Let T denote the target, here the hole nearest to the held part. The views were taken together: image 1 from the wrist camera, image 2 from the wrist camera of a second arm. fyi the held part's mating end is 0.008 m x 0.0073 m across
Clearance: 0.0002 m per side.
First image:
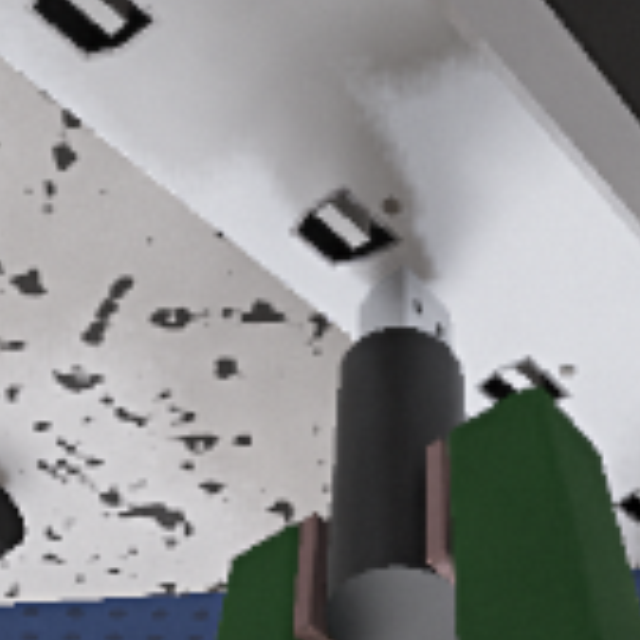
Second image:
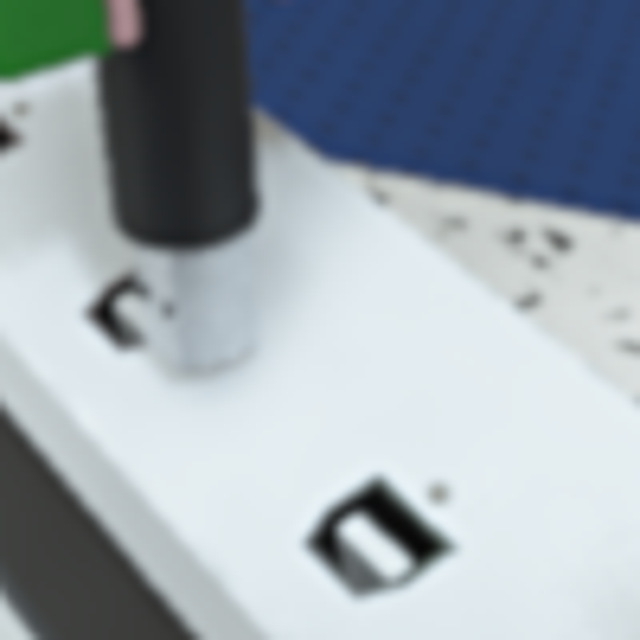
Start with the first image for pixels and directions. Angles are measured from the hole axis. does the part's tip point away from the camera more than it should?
yes
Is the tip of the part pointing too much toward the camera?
No
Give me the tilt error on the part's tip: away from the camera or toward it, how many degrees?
Away from the camera, 16°
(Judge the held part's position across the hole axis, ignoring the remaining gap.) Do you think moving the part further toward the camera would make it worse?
No
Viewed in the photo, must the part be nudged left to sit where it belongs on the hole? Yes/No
Yes
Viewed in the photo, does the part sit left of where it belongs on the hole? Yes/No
No
